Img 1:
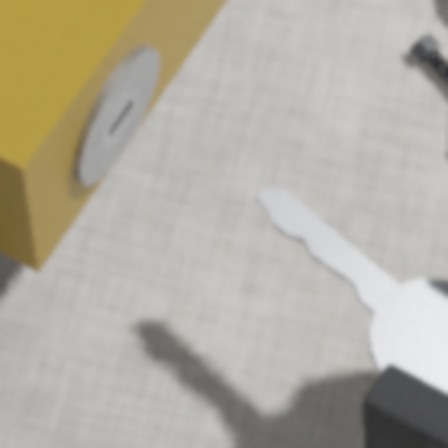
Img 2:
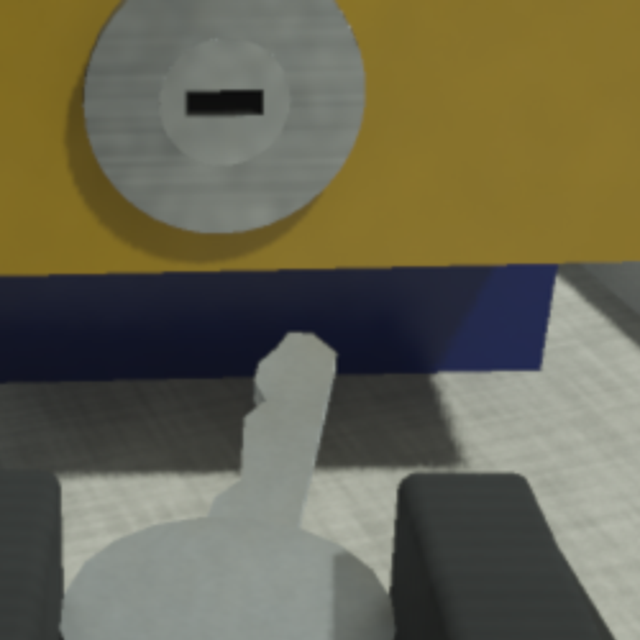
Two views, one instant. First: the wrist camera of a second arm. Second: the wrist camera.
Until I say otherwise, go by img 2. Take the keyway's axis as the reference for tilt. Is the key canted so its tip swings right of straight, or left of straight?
Right
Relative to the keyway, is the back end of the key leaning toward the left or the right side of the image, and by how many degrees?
Toward the left side, 13 degrees
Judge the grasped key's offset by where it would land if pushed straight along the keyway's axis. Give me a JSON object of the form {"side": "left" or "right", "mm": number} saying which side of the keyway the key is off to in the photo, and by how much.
{"side": "right", "mm": 2.1}
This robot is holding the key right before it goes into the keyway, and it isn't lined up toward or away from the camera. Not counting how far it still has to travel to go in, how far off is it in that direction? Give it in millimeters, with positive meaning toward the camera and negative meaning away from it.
-12.8 mm
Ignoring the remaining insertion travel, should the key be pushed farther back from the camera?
No.
